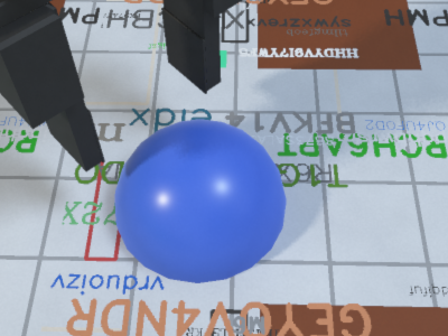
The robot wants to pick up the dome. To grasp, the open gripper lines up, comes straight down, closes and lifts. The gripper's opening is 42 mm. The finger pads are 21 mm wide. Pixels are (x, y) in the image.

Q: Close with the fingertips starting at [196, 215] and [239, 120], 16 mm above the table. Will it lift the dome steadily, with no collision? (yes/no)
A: no
